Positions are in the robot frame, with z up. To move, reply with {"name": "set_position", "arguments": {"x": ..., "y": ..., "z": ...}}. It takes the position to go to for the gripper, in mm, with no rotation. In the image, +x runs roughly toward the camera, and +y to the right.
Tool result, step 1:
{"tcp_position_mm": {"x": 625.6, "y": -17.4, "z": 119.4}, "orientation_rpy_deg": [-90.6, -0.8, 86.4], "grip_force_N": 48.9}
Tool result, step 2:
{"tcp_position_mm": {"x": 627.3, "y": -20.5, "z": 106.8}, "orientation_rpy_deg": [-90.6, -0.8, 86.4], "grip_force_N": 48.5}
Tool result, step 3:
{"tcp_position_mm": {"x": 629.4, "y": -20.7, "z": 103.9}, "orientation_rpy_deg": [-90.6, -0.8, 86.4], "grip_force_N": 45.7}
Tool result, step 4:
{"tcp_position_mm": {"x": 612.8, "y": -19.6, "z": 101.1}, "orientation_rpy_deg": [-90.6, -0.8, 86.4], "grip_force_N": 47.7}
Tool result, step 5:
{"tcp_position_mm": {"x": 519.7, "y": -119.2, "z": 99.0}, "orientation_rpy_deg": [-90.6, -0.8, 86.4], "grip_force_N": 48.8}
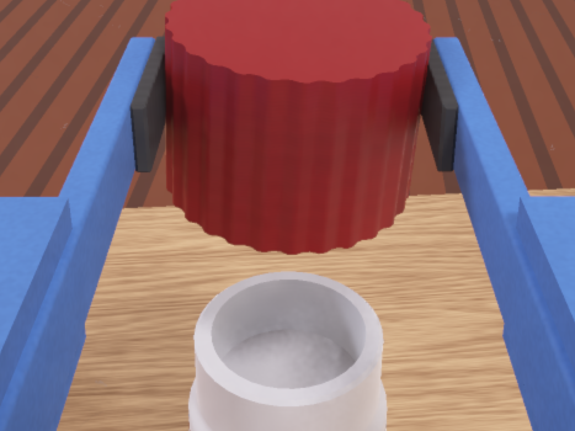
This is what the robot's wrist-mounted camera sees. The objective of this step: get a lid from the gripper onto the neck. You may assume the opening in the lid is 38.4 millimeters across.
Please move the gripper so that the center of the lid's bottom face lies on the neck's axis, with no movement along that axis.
{"name": "set_position", "arguments": {"x": 520.7, "y": -118.7, "z": 99.0}}
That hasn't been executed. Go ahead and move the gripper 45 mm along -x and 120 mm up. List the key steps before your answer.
Now at {"x": 519.7, "y": -119.2, "z": 99.0}
Move by {"x": -45.0, "y": 0.0, "z": 120.0}
x: 519.7 - 45.0 = 474.7
y: -119.2 + 0.0 = -119.2
z: 99.0 + 120.0 = 219.0
Answer: {"name": "set_position", "arguments": {"x": 474.7, "y": -119.2, "z": 219.0}}
